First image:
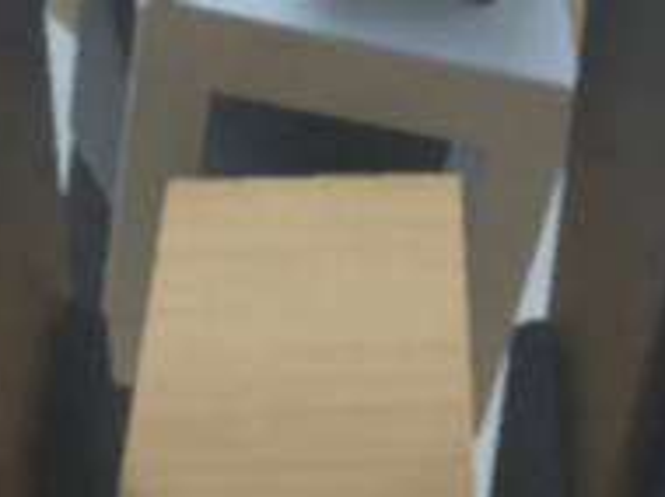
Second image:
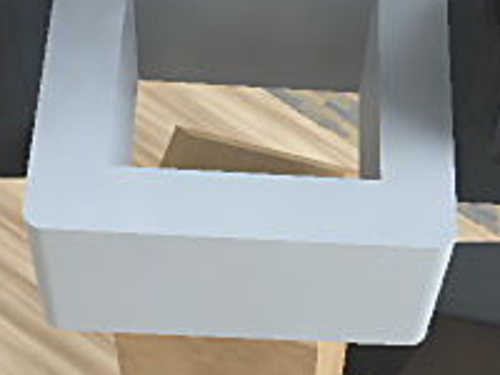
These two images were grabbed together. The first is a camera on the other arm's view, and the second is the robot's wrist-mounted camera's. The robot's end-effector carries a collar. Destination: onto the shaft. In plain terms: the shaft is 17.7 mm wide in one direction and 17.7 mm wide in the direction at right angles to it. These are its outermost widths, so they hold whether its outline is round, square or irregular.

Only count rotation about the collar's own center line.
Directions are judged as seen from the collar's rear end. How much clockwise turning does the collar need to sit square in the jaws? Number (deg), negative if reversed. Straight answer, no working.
0
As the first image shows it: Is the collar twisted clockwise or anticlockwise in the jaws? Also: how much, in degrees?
0 degrees
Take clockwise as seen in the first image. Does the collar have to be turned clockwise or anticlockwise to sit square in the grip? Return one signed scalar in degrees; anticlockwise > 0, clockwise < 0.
0
